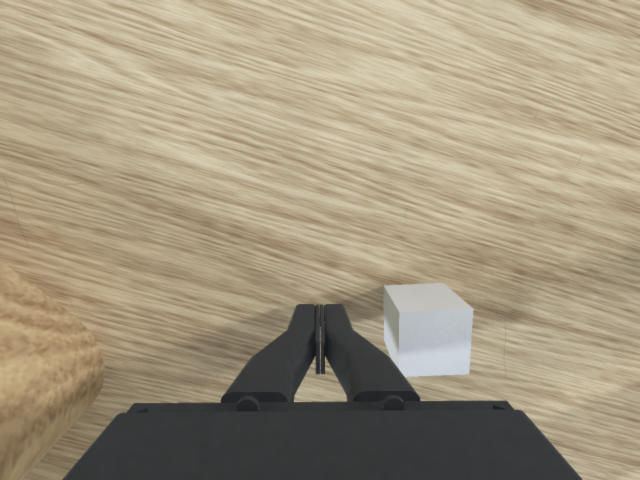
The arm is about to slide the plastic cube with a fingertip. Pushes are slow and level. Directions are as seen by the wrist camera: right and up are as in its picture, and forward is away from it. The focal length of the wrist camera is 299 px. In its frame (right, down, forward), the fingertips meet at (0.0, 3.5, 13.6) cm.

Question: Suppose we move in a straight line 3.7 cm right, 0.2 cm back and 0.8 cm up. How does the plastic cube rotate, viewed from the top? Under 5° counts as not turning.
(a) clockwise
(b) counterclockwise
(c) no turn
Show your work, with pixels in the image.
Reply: The push goes from (319, 317) to (402, 300).
In the image, it goes mostly right.
The center of mass is at (422, 326). Projected to the push's height, it's at (416, 316).
The push's line passes above the center of mass.
Pushing right, above the center of mass, turns it clockwise.
Answer: a
